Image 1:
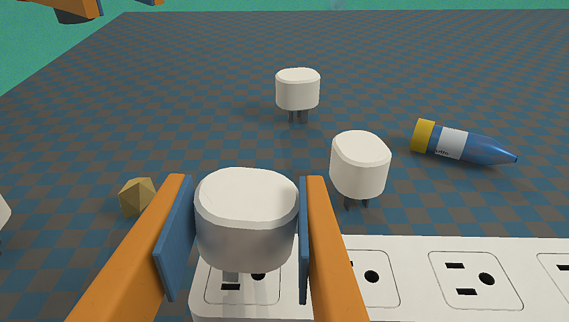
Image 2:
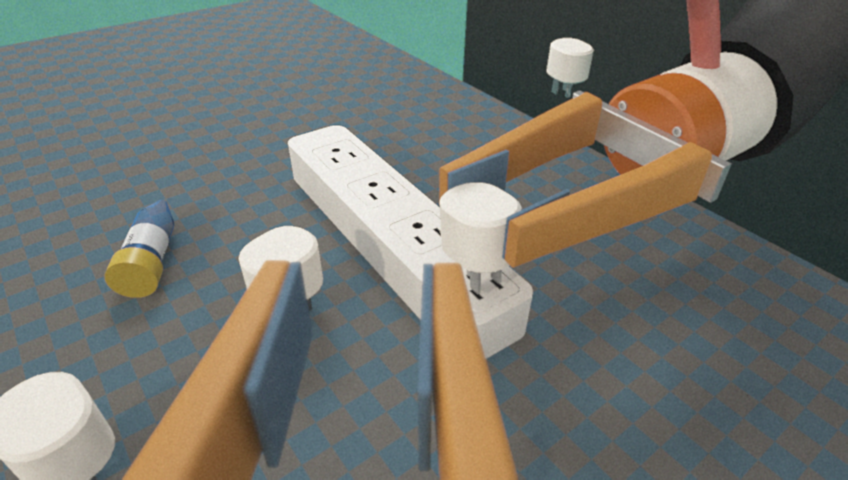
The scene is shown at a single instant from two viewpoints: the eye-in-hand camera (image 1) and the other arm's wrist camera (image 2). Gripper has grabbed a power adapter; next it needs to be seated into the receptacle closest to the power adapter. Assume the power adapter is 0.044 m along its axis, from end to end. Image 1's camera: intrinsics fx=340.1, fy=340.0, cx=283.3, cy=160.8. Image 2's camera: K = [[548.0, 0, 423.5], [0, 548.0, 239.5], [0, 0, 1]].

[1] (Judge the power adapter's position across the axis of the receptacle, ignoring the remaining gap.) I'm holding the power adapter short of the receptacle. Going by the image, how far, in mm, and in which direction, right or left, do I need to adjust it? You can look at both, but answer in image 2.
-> 0.7 mm, right
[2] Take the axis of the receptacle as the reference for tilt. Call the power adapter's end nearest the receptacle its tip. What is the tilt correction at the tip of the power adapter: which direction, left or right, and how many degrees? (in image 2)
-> Left, 4°
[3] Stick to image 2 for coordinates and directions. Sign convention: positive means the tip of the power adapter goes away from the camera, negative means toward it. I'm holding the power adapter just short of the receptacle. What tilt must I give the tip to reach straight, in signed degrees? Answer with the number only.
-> 4
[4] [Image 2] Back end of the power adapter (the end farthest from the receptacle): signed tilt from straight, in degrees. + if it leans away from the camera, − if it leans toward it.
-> 4°
